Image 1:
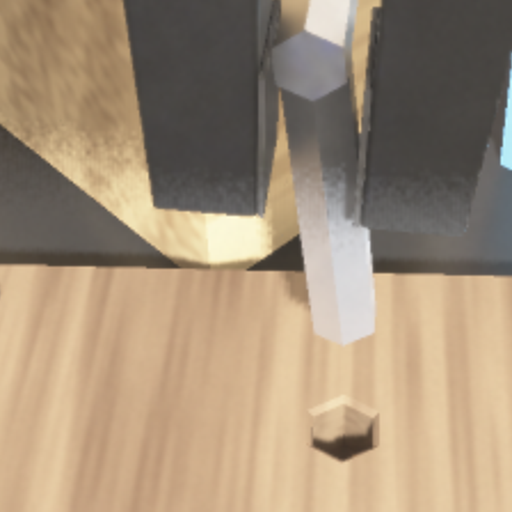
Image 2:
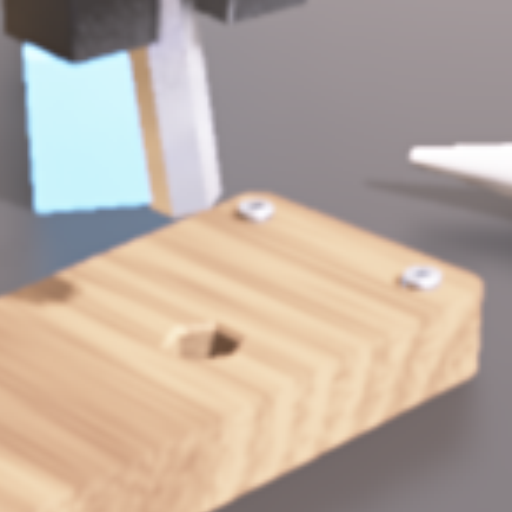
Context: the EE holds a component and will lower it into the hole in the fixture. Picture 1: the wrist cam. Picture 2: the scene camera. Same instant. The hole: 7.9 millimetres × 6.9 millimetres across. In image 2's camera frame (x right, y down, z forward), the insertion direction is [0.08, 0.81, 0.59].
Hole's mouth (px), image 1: [342, 428]
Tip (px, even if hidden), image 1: [345, 323]
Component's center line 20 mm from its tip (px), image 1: [328, 173]
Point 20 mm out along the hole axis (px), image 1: [344, 306]
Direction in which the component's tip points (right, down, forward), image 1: [0.09, 0.79, 0.61]
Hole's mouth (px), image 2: [203, 341]
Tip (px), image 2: [186, 204]
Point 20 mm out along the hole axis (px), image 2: [199, 162]
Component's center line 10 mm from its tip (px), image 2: [172, 111]
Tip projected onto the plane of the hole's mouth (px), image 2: [189, 333]
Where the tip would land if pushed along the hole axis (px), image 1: [344, 411]

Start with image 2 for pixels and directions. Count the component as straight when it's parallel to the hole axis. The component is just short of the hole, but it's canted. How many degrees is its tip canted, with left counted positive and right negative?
-7°

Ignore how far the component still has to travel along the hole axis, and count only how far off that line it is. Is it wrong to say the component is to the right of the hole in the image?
Yes

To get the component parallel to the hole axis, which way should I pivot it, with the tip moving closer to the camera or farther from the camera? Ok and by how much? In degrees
1° closer

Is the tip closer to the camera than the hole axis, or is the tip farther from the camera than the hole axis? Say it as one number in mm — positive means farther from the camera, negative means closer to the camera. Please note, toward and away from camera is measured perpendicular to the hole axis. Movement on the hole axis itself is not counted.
+1.9

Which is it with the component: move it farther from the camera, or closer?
Move it closer to the camera, 1.9 mm.

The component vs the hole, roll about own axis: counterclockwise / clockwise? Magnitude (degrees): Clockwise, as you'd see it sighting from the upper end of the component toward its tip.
3° clockwise
